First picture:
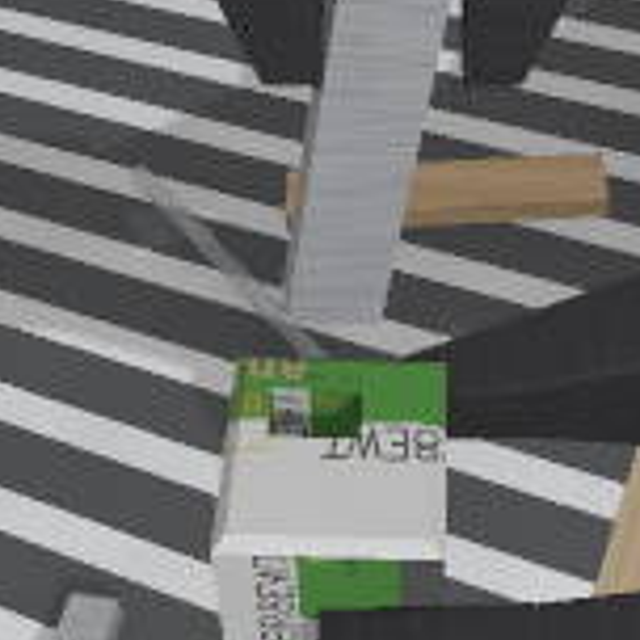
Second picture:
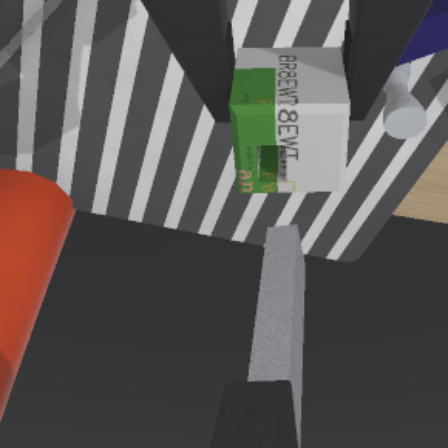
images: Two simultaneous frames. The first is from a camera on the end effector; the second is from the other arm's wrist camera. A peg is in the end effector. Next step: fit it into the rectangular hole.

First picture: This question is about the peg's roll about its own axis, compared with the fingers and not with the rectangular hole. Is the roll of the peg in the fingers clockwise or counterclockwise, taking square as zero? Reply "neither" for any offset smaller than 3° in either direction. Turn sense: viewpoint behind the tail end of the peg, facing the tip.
Counterclockwise
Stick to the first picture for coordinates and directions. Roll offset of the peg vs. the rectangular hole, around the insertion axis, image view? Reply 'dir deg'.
ccw 9
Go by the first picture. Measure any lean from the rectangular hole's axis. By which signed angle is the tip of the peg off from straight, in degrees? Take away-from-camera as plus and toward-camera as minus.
-2°
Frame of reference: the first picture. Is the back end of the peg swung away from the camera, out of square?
Yes
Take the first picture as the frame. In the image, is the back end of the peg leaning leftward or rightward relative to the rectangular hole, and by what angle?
Rightward, 8°
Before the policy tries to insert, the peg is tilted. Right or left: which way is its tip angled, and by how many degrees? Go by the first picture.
Left, 8 degrees
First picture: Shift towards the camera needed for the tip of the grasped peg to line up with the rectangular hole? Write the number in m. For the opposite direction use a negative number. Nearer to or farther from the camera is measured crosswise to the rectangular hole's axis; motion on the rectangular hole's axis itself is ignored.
-0.0042
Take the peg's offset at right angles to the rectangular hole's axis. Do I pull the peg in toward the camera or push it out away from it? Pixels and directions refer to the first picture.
Push it out away from the camera, 4.2 mm.
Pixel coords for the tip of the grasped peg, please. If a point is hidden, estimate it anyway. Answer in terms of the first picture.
(330, 307)
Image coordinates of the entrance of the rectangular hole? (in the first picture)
(315, 413)
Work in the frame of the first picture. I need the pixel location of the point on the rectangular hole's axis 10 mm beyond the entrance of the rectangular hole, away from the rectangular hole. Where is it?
(313, 370)
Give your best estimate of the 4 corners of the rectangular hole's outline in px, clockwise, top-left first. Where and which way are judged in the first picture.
(272, 388), (363, 390), (360, 438), (266, 435)
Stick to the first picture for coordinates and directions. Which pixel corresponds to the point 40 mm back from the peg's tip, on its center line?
(375, 63)
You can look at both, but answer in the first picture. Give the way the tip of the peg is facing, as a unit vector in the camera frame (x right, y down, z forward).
[-0.14, 0.79, 0.60]
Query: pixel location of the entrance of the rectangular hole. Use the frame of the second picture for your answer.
(272, 164)
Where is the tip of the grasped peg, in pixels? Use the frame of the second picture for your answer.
(287, 244)
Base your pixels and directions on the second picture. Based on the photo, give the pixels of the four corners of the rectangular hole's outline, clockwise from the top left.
(256, 145), (286, 145), (286, 181), (258, 182)
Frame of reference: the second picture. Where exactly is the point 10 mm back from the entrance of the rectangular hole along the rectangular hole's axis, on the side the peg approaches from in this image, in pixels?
(271, 191)
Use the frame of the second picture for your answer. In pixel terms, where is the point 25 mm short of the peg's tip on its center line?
(279, 346)
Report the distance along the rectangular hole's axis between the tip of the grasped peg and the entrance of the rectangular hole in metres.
0.0289 m
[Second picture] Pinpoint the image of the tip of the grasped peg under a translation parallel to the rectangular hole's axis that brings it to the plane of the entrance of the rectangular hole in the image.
(286, 155)
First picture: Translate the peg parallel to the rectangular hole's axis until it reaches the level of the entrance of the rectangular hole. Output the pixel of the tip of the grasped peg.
(335, 438)
